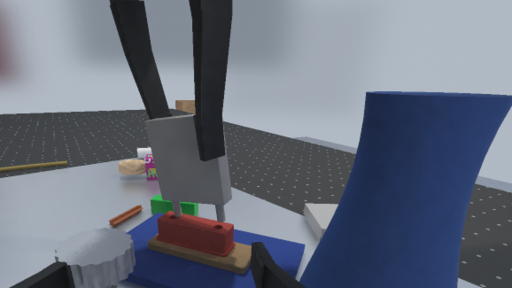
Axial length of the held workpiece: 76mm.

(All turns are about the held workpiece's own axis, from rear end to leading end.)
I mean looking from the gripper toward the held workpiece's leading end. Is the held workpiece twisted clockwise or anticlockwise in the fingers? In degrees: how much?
24° anticlockwise
